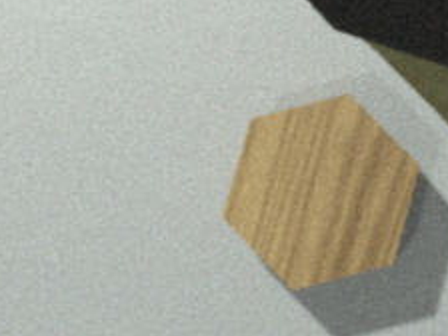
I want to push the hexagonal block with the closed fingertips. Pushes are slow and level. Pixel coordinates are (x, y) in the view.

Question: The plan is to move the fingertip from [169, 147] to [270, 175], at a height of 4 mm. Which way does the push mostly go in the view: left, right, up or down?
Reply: right

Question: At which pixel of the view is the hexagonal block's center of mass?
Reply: [324, 192]

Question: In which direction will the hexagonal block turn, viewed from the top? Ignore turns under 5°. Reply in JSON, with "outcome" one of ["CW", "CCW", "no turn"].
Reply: {"outcome": "no turn"}
